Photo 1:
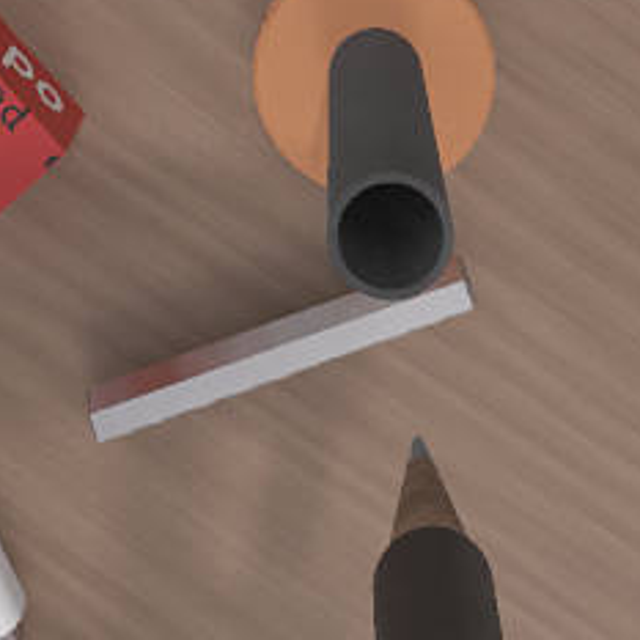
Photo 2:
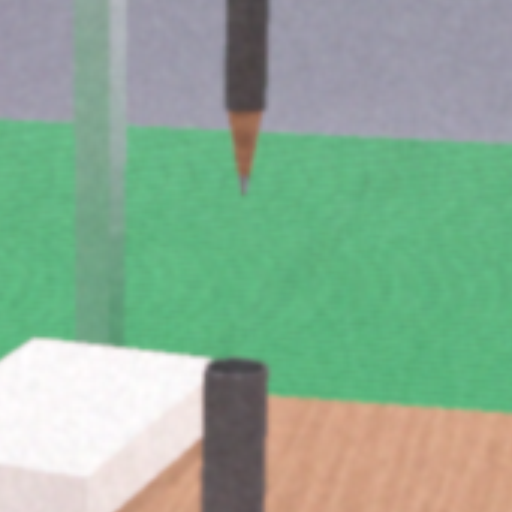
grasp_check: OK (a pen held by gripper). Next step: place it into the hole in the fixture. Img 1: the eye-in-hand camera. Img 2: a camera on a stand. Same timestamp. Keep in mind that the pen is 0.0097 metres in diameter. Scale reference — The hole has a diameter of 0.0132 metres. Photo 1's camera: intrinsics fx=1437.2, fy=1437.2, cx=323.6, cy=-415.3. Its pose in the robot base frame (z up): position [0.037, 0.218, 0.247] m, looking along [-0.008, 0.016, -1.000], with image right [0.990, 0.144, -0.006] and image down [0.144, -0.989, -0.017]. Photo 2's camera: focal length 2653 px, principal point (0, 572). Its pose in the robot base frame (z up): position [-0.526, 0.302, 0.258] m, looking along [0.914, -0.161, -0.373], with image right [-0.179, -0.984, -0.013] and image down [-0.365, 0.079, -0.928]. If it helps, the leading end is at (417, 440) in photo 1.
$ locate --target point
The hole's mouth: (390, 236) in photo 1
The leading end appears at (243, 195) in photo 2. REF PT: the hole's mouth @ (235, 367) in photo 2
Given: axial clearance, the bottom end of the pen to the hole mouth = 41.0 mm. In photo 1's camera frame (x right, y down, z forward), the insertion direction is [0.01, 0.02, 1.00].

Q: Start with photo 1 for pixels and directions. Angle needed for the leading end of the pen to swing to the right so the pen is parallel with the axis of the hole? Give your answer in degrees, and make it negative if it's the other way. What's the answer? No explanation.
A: 0.0

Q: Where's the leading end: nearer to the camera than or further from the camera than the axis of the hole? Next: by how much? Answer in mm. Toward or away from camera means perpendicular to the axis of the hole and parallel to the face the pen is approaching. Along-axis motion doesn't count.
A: Further, 2 mm

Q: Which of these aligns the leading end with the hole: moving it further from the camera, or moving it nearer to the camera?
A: Nearer
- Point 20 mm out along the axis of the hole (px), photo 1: (398, 316)
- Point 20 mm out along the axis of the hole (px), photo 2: (237, 285)
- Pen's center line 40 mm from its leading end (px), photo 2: (247, 22)
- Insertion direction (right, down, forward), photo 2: [0.01, 0.93, 0.37]
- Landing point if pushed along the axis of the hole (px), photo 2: (239, 365)
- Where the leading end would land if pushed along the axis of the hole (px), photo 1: (397, 248)
